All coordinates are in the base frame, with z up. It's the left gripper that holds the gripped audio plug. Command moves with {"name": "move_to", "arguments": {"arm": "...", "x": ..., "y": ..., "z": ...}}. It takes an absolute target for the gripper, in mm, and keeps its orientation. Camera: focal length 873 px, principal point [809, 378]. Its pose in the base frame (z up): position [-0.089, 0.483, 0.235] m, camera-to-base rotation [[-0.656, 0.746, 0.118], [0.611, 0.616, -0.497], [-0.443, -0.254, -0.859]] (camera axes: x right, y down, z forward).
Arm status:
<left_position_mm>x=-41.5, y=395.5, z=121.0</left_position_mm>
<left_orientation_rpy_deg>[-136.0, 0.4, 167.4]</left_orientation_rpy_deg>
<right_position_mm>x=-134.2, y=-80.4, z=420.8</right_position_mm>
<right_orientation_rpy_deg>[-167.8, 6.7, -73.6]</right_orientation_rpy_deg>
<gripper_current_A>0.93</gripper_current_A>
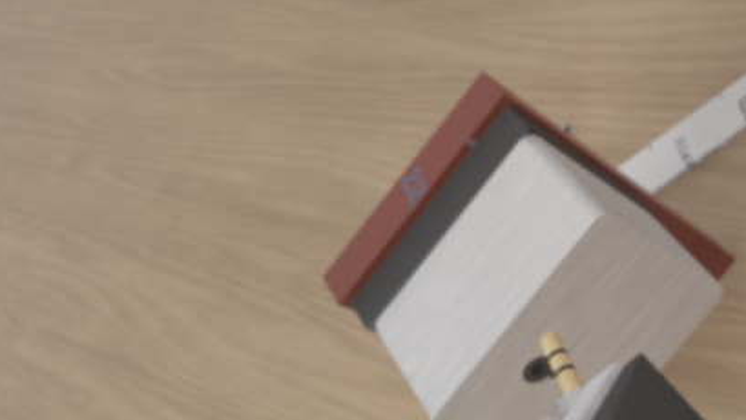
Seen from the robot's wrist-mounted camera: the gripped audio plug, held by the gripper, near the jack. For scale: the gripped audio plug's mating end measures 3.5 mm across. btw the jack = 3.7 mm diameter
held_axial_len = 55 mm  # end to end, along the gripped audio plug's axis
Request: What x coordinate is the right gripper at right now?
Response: -134.2 mm
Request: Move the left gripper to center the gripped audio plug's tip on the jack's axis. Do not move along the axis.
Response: {"name": "move_to", "arguments": {"arm": "left", "x": -20.2, "y": 395.5, "z": 84.2}}
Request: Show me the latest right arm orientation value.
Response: [-167.8, 6.7, -73.6]
